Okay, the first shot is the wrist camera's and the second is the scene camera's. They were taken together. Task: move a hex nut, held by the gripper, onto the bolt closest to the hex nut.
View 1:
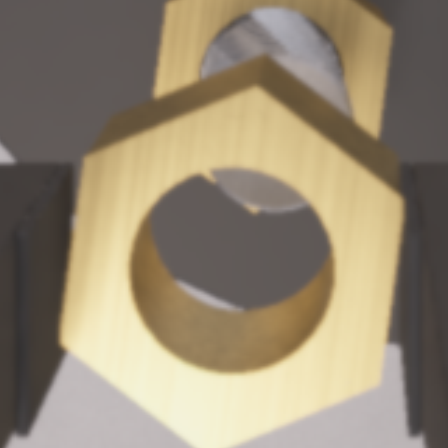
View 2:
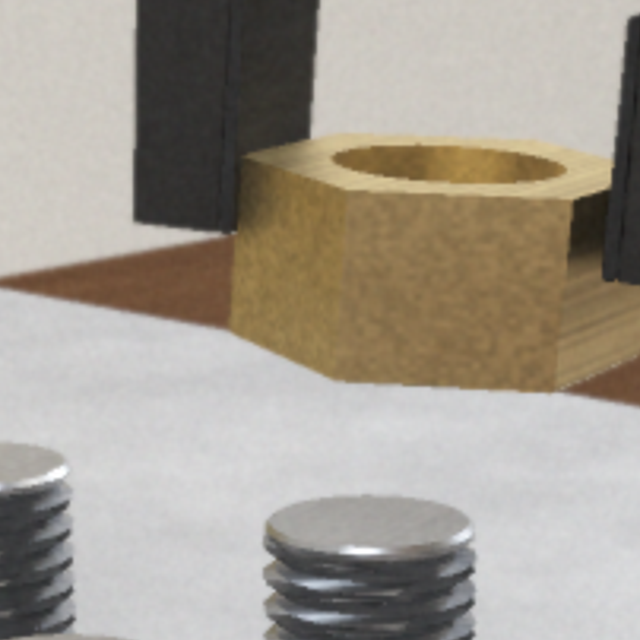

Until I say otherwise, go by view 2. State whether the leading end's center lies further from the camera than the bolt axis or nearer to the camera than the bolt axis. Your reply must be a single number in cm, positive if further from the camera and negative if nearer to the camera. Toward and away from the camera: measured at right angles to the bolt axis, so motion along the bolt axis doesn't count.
+0.33
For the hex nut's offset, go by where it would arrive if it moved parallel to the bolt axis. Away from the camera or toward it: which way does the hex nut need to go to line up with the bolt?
toward
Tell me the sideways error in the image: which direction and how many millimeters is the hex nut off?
Right, 5.7 mm
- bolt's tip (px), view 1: (277, 133)
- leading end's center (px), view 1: (243, 216)
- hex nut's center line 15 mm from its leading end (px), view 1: (233, 264)
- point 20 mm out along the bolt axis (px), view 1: (283, 181)
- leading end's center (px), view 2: (432, 345)
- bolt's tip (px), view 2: (368, 520)
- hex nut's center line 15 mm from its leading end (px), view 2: (445, 185)
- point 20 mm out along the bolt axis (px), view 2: (368, 309)
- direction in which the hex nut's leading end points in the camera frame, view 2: [-0.01, 0.96, 0.27]
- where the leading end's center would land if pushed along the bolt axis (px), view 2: (431, 511)
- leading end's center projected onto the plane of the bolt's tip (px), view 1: (242, 176)
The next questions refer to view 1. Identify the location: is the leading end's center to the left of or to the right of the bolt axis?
left
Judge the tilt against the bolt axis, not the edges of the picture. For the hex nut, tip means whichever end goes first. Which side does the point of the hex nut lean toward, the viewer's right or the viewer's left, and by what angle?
The viewer's right, 4°
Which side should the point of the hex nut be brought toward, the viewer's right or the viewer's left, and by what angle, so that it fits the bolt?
The viewer's left, 4°
